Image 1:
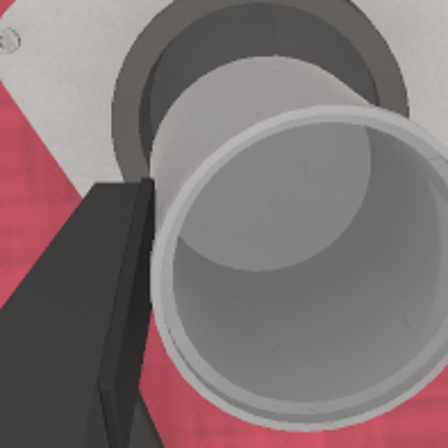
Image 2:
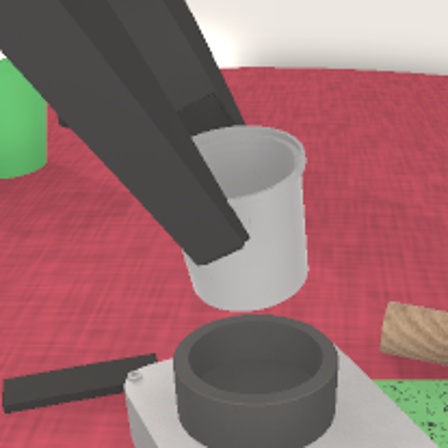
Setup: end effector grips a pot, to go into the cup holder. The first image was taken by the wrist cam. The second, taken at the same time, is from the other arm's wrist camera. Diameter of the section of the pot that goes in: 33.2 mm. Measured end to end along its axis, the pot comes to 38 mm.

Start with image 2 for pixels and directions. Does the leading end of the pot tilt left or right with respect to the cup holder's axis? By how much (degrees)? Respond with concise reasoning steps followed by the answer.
Leading end at (249, 273)
30 mm back along its center line: (233, 186)
If it were straight, that would be at (247, 176)
The difference has a component of 13.7 px left
At about 3.81 px/mm, that's 13.7 / 3.81 = 3.6 mm
Its rear end leans asin(3.6 / 30) = 7° that way, so its leading end points right
So: right, 7°

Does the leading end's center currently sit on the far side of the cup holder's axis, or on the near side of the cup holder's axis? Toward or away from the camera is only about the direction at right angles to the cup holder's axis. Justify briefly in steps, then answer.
Leading end at (249, 273), cup holder at (255, 354)
Gap along the axis ≈ 29.2 mm
Pushed straight in, it lands at (251, 357)
Its miss has a component of 2.4 px to the near side
Scale that way ≈ 1.78 px/mm
Offset = 2.4 / 1.78 = 1.3 mm
So: near side

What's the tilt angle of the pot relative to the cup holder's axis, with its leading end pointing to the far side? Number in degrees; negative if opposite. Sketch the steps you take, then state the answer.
If it were straight, the pot would be seen about 63° from end-on
It's seen about 52° from end-on
Its rear end leans 63 - 52 = 11° to the near side, so its leading end points to the far side
So: 11

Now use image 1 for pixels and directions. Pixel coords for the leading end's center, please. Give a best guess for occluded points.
(265, 167)

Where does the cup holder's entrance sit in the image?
(260, 123)

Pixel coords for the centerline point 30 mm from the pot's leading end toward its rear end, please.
(310, 245)

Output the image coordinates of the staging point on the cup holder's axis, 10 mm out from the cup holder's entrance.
(258, 134)

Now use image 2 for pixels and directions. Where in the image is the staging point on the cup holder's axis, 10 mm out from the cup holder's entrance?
(255, 327)

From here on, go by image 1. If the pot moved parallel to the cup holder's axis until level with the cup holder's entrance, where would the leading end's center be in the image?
(269, 128)

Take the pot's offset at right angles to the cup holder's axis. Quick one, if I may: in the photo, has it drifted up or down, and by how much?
Down, 1.0 mm
